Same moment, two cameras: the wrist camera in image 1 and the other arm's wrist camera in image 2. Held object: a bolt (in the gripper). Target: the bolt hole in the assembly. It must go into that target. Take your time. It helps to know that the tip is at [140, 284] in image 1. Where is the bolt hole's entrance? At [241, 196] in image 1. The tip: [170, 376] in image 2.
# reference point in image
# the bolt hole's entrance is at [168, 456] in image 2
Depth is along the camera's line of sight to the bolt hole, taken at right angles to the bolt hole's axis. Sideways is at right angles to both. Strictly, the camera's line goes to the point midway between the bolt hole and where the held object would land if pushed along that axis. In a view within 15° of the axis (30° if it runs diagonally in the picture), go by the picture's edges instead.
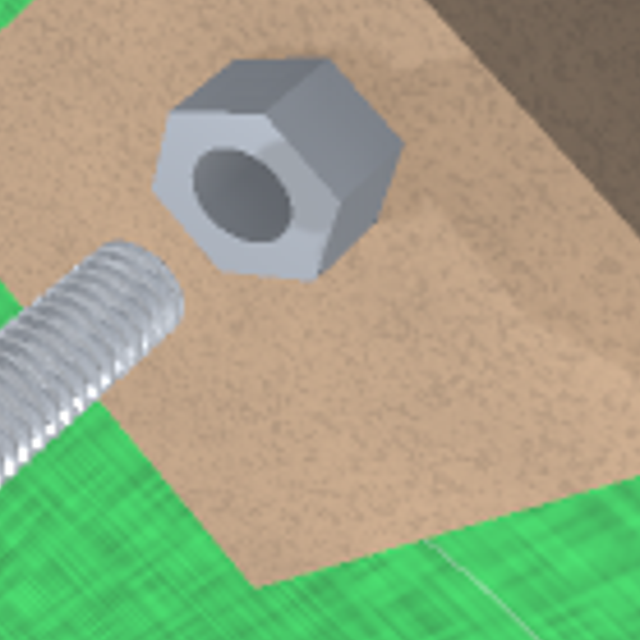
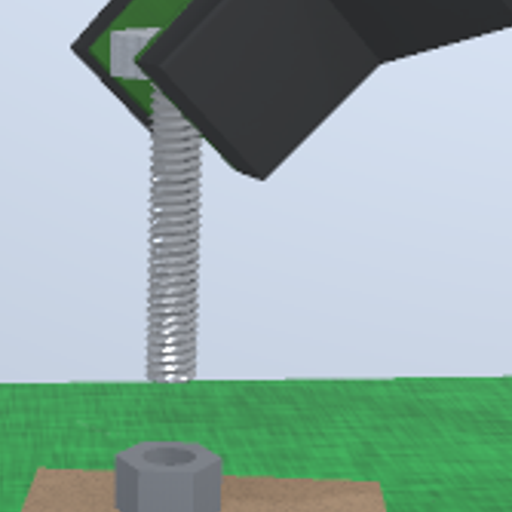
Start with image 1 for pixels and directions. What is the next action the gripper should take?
It's lined up and straight, so push it straight in.
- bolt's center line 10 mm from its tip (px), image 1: [54, 359]
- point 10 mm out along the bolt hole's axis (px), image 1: [164, 263]
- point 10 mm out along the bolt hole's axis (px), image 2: [170, 394]
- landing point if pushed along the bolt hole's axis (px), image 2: [168, 456]
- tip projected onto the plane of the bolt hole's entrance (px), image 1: [239, 196]
